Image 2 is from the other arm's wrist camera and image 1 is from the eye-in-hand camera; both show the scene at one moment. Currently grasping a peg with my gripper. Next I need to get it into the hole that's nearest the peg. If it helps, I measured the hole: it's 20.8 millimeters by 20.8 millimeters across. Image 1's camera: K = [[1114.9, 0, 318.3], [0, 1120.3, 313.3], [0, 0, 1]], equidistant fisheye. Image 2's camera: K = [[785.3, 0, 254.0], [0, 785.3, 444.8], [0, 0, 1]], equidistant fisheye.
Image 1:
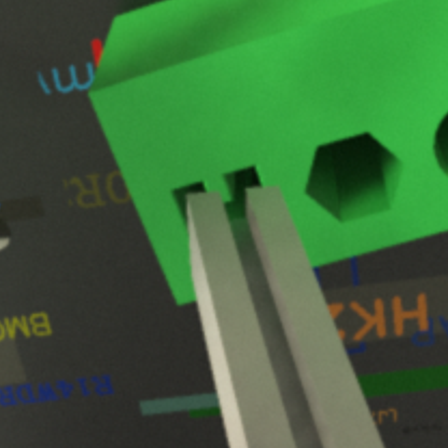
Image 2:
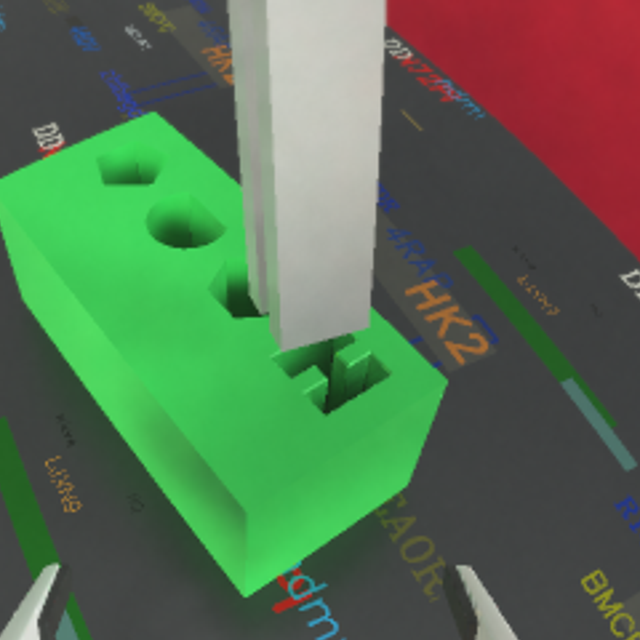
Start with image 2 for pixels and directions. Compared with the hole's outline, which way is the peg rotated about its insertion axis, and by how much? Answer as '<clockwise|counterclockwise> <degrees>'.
clockwise 16.5
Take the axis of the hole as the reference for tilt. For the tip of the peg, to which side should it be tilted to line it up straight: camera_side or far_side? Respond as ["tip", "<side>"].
["tip", "far_side"]
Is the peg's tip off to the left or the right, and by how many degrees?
The right, 5.2°
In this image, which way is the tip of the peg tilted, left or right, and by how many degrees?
Right, 5.2 degrees
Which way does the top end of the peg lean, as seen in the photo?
Left
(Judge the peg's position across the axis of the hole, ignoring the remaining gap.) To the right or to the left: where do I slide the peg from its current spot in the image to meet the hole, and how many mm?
To the right, 7.1 mm
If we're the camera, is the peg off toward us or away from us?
toward us
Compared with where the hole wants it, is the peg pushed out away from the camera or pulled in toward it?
Pulled in
